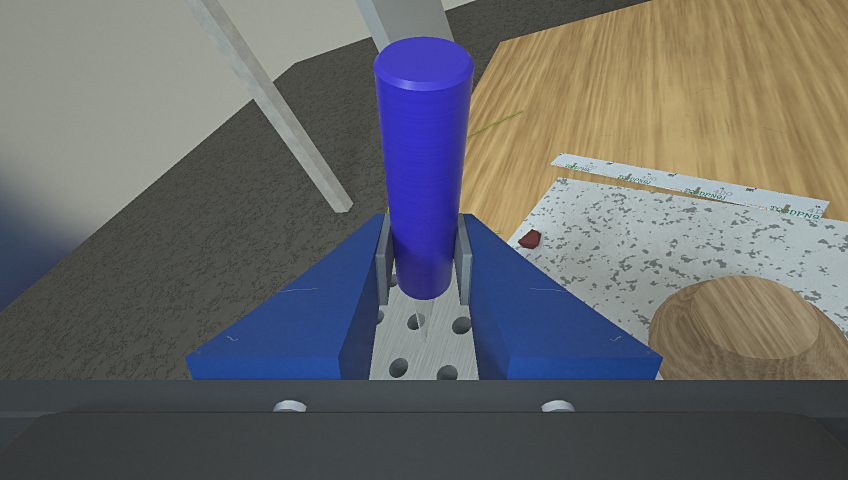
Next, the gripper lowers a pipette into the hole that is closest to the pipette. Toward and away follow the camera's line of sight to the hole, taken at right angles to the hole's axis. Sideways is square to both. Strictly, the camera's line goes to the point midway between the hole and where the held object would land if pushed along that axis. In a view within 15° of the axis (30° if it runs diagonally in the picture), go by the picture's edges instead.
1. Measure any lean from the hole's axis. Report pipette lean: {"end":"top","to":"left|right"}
{"end":"top","to":"right"}
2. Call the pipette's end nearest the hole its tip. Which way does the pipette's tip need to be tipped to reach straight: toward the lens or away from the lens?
Toward the lens, by 20°.
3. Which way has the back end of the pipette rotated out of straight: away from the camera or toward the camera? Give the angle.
Toward the camera, 20°
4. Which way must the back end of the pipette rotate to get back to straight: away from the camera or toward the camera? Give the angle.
Away from the camera, 20°
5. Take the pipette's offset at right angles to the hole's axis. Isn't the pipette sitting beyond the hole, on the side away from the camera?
Yes
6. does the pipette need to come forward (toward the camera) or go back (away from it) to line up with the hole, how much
forward, 1 mm
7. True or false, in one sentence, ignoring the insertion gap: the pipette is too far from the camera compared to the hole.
True, it is too far from the camera.
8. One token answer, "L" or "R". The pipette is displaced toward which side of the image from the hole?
R
